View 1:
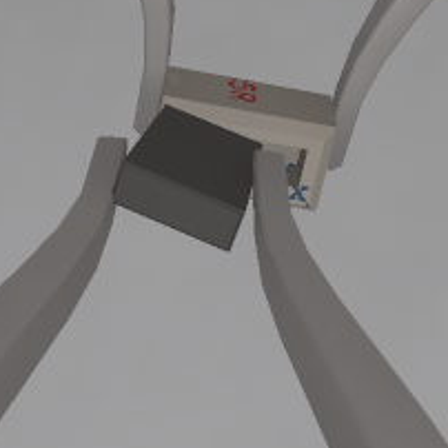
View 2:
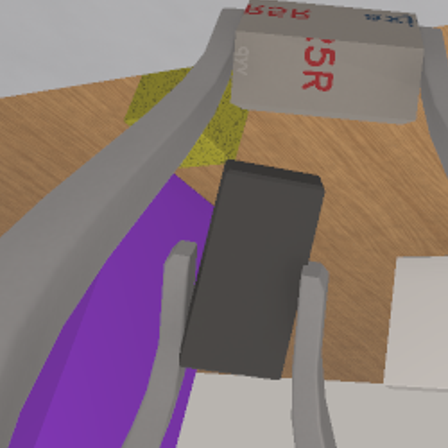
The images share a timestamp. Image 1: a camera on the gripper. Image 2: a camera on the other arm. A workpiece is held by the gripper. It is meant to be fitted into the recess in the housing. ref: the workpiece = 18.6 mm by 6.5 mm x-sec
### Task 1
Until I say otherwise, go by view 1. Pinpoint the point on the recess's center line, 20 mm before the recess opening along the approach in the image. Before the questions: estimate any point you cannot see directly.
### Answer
[252, 219]
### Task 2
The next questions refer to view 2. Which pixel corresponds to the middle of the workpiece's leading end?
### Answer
[275, 172]
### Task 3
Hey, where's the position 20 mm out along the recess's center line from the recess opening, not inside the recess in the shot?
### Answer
[324, 195]
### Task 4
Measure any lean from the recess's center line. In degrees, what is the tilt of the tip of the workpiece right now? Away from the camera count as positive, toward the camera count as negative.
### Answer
+12°
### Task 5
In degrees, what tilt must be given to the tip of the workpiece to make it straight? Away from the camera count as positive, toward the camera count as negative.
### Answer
-12°
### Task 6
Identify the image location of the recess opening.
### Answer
[333, 101]
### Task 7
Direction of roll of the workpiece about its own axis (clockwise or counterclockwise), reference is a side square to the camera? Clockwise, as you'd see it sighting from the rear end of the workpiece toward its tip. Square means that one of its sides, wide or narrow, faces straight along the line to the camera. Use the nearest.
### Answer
Clockwise
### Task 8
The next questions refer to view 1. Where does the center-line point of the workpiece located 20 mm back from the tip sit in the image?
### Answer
[191, 173]
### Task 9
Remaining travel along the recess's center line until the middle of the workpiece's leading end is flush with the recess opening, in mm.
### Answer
10.9 mm
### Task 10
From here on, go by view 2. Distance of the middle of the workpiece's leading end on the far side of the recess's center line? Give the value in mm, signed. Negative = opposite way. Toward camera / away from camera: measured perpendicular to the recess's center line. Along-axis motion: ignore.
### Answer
-8.4
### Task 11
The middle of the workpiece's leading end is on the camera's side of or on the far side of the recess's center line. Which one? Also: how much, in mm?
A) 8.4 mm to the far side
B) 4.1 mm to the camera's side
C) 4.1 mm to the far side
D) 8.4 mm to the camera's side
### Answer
D
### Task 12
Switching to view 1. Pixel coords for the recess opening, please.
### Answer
[250, 159]
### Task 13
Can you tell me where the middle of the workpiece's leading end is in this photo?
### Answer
[208, 139]
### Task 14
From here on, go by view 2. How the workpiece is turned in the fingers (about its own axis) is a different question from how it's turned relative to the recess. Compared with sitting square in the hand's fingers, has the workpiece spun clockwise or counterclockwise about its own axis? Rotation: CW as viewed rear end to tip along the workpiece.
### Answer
Clockwise
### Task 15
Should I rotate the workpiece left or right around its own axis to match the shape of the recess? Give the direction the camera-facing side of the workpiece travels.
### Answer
Left
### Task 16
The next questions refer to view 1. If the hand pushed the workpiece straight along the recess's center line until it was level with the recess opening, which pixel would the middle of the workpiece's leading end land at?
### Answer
[210, 111]
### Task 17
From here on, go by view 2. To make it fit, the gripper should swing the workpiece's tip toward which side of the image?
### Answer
Left
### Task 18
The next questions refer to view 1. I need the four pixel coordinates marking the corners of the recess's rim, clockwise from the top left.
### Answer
[201, 130], [308, 149], [298, 188], [193, 168]
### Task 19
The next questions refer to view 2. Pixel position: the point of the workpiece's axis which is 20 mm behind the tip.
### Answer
[249, 279]
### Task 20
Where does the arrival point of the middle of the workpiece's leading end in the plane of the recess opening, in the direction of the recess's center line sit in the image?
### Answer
[280, 117]
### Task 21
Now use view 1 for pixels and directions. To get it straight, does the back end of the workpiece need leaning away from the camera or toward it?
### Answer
Away from the camera
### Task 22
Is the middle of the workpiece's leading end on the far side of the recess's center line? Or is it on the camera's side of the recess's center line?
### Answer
Camera's side
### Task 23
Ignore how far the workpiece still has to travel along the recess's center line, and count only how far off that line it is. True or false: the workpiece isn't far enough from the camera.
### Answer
True
